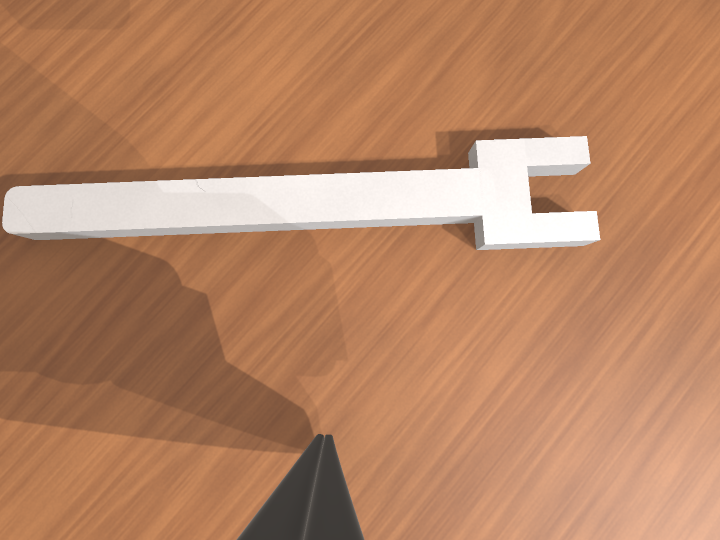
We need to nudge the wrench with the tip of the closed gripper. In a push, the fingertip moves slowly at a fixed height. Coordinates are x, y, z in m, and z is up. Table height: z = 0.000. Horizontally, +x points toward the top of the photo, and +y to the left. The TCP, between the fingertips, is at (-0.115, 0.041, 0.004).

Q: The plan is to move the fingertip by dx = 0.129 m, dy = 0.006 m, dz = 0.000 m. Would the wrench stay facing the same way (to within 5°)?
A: No
